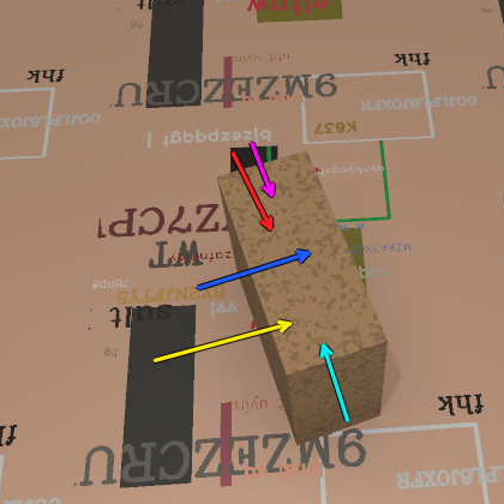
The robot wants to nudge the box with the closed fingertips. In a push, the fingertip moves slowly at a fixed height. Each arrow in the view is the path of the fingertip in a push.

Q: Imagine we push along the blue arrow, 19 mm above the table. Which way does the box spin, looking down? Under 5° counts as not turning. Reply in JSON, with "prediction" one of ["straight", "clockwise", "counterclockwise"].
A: {"prediction": "clockwise"}
